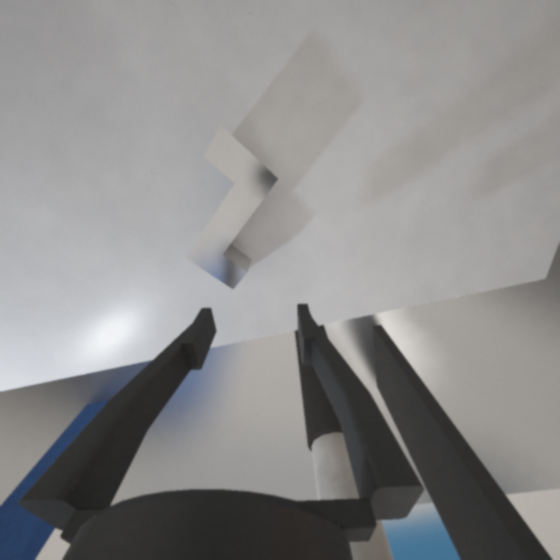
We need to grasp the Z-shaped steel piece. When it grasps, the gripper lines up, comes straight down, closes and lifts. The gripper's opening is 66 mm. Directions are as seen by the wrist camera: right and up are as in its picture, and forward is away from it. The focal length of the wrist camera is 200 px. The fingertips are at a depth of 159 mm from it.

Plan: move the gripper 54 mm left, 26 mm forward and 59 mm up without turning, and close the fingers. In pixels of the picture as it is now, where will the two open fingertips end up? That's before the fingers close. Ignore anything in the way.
(165, 250) and (236, 247)

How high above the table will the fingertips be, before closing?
16 mm

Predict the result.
A finger hits the Z-shaped steel piece on the way in.

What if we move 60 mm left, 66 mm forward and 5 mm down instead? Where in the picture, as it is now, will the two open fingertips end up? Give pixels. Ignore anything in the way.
(180, 312) and (239, 310)

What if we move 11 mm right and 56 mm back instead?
(199, 341) and (327, 336)

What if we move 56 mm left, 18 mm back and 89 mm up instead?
(126, 199) and (220, 195)
